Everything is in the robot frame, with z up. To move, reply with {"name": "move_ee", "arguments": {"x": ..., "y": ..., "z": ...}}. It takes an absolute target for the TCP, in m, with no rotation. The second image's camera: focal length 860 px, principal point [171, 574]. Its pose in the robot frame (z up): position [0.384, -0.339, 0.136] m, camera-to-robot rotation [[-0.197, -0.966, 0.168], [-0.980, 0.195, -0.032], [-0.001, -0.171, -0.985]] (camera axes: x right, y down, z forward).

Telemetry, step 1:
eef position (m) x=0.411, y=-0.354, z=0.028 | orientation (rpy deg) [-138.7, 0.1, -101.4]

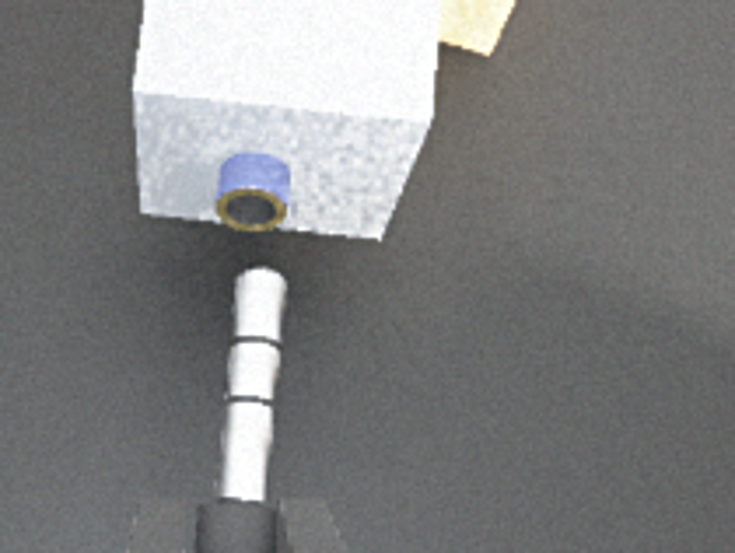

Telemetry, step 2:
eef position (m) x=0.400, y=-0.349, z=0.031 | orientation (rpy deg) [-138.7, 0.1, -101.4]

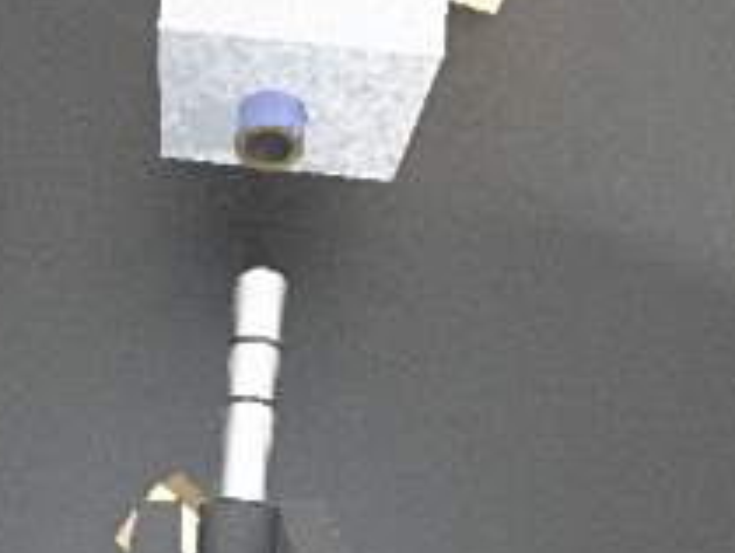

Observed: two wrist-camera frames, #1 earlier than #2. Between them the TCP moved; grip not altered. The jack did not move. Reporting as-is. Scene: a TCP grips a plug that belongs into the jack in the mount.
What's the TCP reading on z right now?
0.031 m
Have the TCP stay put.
{"name": "move_ee", "arguments": {"x": 0.400, "y": -0.349, "z": 0.031}}
